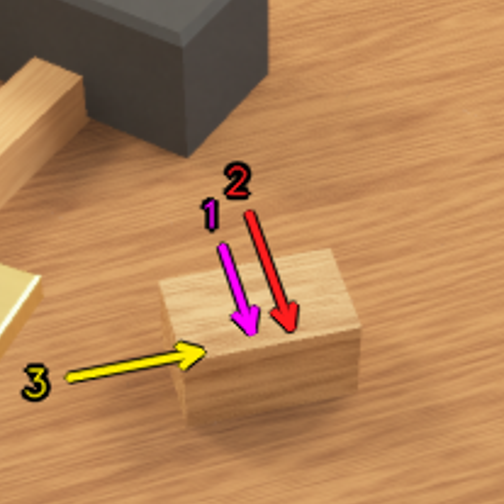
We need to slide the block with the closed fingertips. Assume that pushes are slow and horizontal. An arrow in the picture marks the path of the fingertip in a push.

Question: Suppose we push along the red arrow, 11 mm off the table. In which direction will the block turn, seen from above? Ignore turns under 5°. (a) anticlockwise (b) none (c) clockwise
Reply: c

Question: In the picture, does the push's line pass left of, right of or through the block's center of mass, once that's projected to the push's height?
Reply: Right of it

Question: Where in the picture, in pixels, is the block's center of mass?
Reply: (258, 337)

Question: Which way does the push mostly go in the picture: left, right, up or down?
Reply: down

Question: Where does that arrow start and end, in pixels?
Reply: From (249, 214) to (290, 327)
